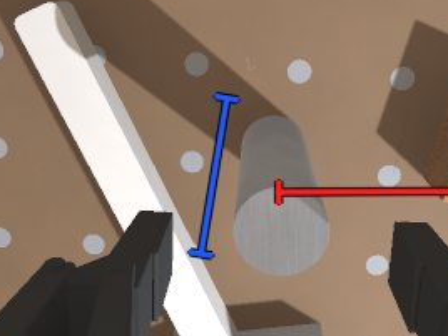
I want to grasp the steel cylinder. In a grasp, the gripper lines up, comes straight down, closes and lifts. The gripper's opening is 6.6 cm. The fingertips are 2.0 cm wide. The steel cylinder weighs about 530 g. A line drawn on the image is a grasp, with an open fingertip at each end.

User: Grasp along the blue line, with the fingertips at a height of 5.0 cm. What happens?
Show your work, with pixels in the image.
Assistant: Open fingertips: [201, 253] and [226, 98]
Way in: clear.
The fingers overlap it by 4.1 cm from their tips.
They only catch its edge, so the first finger pushes it aside.
Answer: A finger catches its edge, and pushes it aside.
